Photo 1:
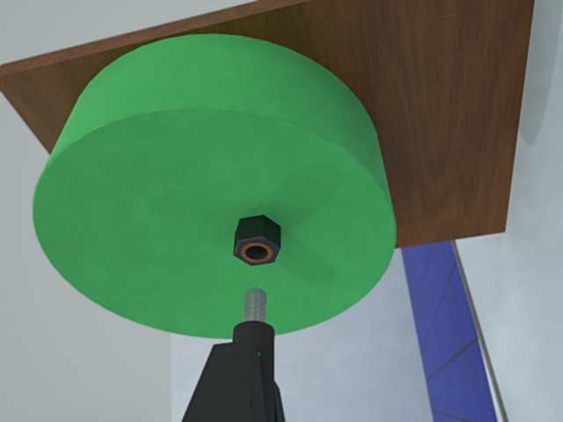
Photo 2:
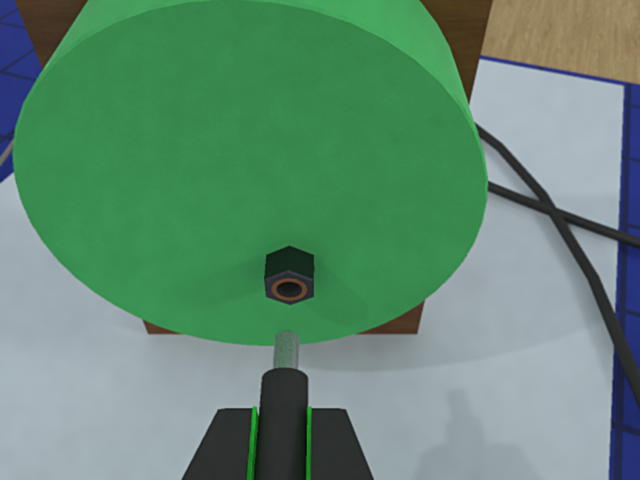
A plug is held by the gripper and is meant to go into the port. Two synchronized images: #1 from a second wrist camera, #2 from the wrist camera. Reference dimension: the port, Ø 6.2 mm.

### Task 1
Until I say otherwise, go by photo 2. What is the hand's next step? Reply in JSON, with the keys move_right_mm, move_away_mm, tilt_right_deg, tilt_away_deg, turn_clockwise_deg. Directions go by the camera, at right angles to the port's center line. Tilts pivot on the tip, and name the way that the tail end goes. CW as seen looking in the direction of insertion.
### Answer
{"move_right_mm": 0.0, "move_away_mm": -0.2, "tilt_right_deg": 0, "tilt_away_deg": 0, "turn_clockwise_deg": 0}
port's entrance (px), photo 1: (256, 252)
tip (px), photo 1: (255, 291)
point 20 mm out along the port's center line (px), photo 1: (253, 318)
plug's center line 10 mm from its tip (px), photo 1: (254, 327)
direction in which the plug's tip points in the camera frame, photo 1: [0.00, -0.73, 0.68]
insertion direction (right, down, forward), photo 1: [0.00, -0.73, 0.68]
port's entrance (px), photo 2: (289, 289)
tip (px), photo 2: (287, 334)
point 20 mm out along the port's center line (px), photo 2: (285, 364)
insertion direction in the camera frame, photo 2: [0.00, -0.73, 0.68]
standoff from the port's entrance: 12.4 mm
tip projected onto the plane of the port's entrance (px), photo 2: (289, 290)
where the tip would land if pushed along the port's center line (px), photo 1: (257, 252)
